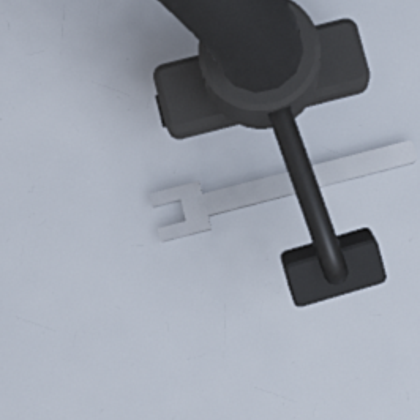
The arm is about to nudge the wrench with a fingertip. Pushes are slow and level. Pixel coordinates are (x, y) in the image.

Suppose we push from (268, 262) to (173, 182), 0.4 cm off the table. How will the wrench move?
It slides, and turns clockwise by about 25° (seen from above).
